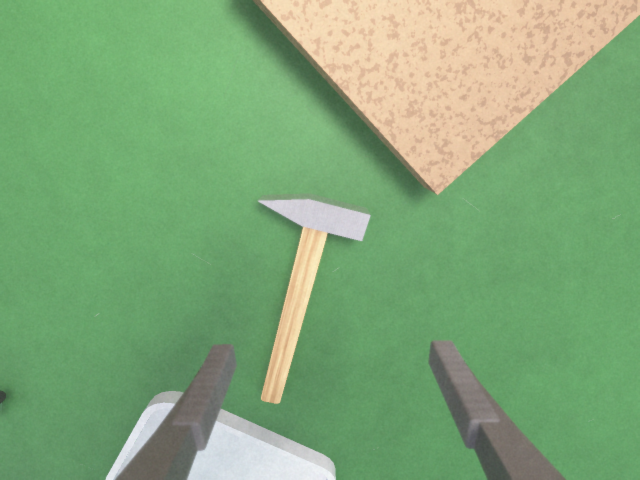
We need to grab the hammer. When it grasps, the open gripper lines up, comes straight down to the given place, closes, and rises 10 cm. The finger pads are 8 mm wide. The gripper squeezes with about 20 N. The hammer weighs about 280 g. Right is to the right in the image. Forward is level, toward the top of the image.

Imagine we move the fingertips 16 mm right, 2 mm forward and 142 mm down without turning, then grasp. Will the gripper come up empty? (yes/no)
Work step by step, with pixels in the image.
Open fingertips: (304, 229) and (390, 227)
Their height above the table: 10 mm
Way in: a finger hits the hammer at (303, 237).
Answer: yes

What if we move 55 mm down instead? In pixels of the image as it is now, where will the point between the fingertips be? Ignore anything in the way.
(329, 281)
